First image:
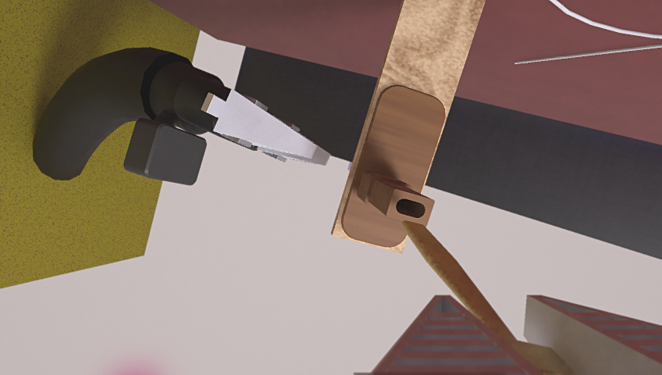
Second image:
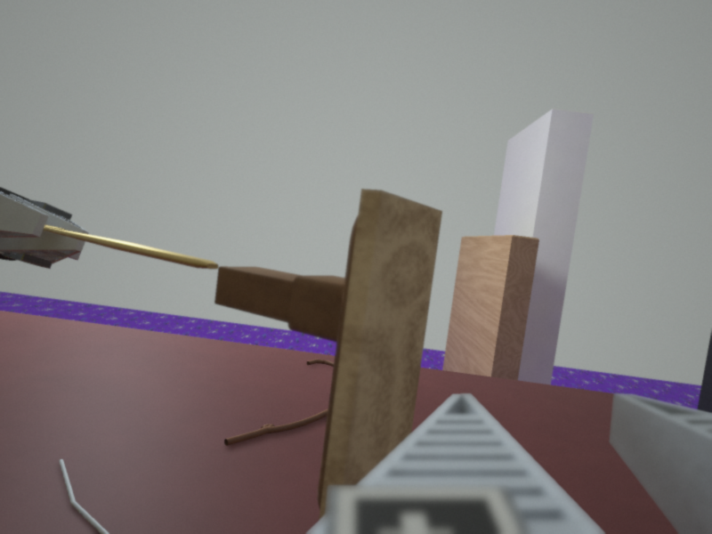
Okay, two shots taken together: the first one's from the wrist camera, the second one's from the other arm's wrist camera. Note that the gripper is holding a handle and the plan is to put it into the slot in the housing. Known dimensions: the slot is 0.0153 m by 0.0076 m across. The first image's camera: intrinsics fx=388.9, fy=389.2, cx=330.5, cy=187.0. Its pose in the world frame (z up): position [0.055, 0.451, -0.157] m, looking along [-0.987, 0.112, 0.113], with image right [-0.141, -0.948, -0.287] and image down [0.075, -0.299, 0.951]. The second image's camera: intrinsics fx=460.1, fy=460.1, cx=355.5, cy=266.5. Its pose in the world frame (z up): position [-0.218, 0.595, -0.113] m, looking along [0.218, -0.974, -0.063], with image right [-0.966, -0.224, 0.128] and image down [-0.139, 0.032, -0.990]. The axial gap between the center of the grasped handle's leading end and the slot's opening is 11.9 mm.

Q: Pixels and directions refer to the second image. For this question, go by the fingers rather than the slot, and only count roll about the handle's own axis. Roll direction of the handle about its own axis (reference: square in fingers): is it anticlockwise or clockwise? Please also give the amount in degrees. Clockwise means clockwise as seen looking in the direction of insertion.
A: 13° clockwise

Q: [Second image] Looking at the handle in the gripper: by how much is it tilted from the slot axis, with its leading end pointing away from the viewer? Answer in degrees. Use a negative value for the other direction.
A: 8

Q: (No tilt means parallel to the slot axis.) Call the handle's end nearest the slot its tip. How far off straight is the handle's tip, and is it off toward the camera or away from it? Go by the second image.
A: 8°, away from the camera

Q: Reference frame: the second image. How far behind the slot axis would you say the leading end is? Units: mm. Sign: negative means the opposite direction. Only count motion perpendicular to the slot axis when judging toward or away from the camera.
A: -3

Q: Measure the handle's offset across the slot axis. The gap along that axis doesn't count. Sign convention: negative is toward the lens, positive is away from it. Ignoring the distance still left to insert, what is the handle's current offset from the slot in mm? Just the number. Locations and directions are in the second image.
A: -3

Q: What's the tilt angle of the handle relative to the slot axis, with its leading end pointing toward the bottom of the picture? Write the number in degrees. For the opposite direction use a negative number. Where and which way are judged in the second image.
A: 1
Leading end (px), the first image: (411, 223)
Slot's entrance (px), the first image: (410, 208)
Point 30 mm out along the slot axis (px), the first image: (436, 223)
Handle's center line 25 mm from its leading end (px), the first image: (424, 239)
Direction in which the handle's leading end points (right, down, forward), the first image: [0.00, -0.16, 0.99]
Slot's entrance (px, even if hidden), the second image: (237, 284)
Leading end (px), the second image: (213, 266)
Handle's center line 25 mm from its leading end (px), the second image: (164, 255)
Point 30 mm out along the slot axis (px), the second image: (185, 273)
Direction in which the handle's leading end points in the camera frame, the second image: [0.91, 0.18, -0.37]
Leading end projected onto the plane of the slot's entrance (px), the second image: (234, 270)
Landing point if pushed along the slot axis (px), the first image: (402, 217)

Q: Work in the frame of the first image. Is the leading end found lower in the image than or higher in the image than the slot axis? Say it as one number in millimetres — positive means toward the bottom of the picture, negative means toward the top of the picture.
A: 5

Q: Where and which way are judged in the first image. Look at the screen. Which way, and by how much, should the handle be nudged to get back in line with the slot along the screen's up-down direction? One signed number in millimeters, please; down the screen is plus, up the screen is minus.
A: -5 mm
